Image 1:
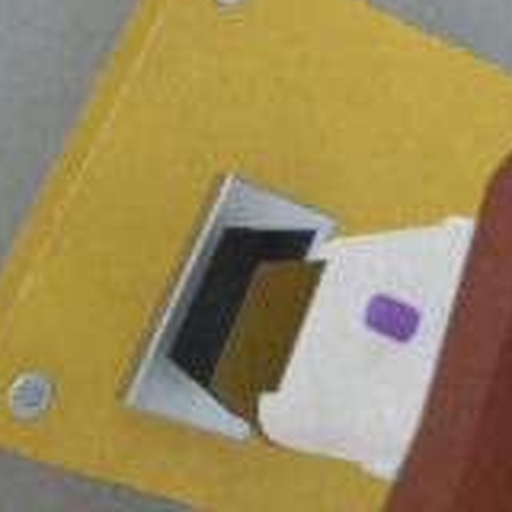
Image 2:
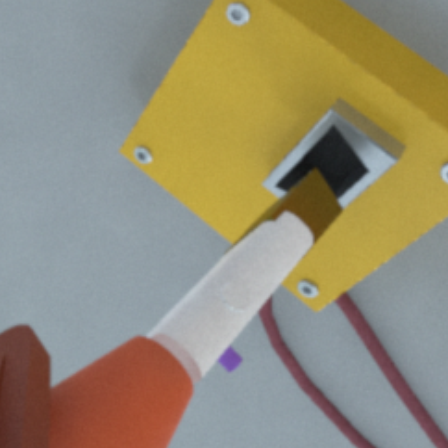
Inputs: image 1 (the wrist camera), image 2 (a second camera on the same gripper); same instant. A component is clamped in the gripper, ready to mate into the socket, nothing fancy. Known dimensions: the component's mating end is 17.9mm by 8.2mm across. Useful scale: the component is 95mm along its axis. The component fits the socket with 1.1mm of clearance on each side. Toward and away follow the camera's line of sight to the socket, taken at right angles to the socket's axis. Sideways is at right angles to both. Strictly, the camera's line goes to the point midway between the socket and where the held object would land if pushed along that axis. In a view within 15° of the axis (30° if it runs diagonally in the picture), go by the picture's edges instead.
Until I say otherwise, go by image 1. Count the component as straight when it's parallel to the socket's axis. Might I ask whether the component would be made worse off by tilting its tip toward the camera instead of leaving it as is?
Yes

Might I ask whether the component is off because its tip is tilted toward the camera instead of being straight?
Yes

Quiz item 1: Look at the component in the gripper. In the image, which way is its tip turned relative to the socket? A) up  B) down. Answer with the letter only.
B

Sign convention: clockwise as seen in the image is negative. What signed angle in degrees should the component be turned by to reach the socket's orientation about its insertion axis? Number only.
2

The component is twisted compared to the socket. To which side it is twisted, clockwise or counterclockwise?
Clockwise

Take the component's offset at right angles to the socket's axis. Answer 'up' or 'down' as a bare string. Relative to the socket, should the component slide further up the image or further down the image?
up
